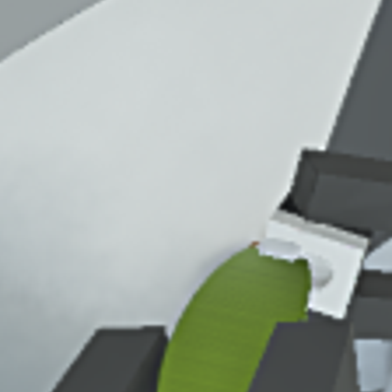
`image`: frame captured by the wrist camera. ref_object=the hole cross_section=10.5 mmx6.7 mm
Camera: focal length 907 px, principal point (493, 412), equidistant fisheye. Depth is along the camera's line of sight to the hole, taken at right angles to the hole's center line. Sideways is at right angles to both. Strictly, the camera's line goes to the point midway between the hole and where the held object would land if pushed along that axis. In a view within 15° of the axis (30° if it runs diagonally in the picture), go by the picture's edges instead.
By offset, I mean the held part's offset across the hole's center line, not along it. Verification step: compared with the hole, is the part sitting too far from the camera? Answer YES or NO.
NO
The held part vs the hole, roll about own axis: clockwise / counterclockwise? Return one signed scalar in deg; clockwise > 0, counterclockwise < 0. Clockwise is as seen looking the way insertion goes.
-5
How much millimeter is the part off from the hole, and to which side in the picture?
5.7 mm to the left
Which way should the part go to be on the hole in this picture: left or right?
right
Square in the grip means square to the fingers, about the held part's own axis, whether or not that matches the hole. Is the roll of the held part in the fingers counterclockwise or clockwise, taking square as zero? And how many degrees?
16° clockwise
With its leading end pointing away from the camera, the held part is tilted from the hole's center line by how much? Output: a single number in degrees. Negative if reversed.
4
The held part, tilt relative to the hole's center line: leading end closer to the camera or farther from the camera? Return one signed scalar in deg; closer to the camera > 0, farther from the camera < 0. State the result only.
-4
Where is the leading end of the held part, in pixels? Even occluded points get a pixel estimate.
(281, 253)
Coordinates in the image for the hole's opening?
(305, 271)
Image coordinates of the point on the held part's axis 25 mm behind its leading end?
(253, 307)
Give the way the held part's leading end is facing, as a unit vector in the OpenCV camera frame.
[-0.03, -0.50, 0.86]
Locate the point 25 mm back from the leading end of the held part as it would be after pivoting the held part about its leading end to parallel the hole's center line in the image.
(246, 314)
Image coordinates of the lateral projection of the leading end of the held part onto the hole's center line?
(296, 288)
